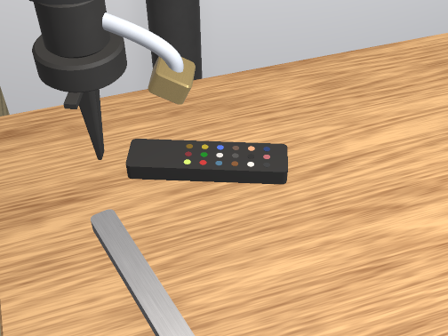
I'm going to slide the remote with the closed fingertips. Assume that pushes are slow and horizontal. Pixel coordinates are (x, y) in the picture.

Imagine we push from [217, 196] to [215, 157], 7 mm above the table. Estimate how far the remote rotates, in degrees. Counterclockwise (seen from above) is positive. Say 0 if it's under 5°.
20
